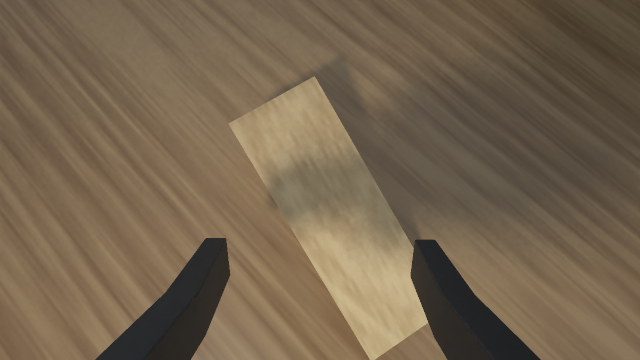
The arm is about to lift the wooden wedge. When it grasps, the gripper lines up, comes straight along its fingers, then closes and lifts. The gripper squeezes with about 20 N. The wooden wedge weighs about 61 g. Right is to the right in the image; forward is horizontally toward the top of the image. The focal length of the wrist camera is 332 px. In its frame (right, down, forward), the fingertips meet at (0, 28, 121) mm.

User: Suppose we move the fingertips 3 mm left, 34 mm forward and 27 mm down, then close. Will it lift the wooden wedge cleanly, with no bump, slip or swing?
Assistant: No.

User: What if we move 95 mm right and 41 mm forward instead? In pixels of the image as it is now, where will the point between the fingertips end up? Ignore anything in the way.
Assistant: (563, 152)

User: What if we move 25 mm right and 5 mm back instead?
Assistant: (389, 273)
